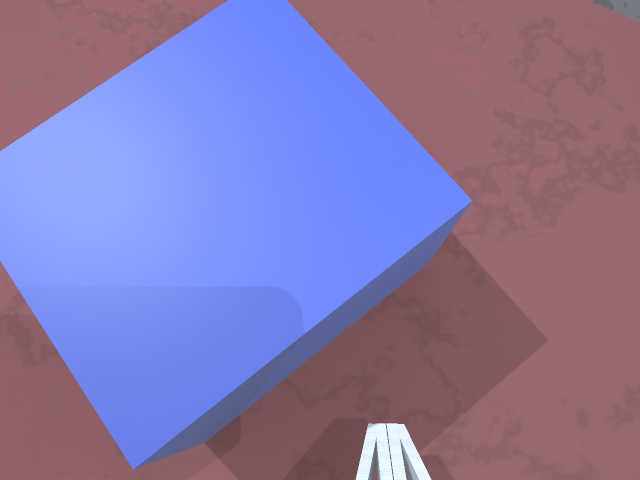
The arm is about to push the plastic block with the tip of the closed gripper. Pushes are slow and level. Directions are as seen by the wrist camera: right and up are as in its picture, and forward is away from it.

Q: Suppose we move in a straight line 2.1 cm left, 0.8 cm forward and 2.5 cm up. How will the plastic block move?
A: It slides along with almost no turn.

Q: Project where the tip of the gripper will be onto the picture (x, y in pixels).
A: [282, 305]
